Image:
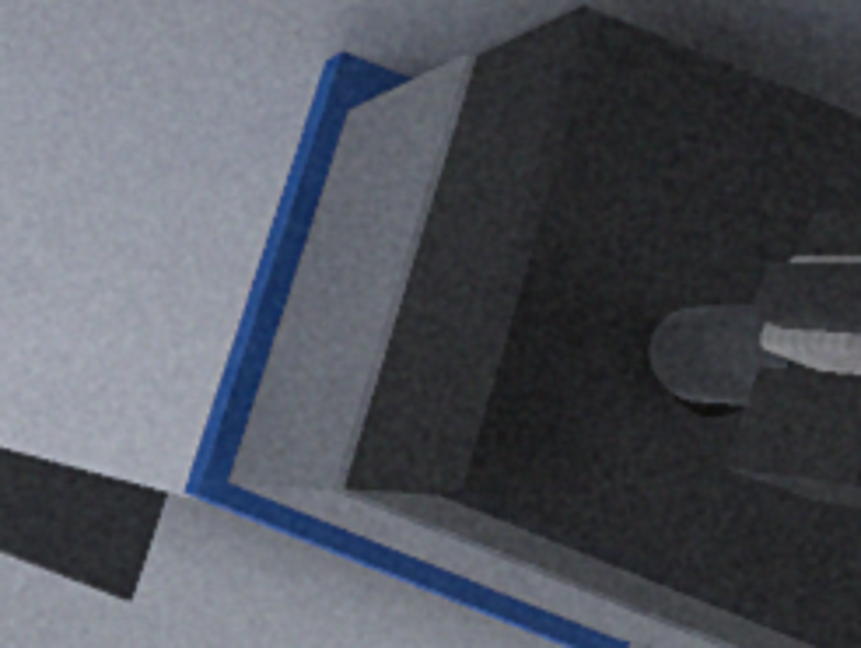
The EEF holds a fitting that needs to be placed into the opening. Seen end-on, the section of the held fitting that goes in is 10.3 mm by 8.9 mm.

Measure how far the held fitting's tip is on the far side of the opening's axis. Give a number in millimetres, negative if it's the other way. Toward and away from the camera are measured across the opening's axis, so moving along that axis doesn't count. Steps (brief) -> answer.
Tip at [695, 354], opening at [709, 369]
Gap along the axis ≈ 1.0 mm
Pushed straight in, it lands at [686, 355]
Its miss has a component of 19.5 px toward the camera
Scale that way ≈ 9.91 px/mm
Offset = 19.5 / 9.91 = 2.0 mm
So: -2.0
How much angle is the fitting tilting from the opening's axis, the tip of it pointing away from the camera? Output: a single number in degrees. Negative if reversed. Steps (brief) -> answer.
If it were straight, the fitting would be seen about 41° from end-on
It's seen about 35° from end-on
Its tail end leans 41 - 35 = 6° toward the camera, so its tip points away from the camera
So: +6
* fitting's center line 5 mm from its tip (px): [736, 354]
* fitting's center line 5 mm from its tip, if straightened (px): [741, 350]
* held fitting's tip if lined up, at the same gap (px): [718, 368]
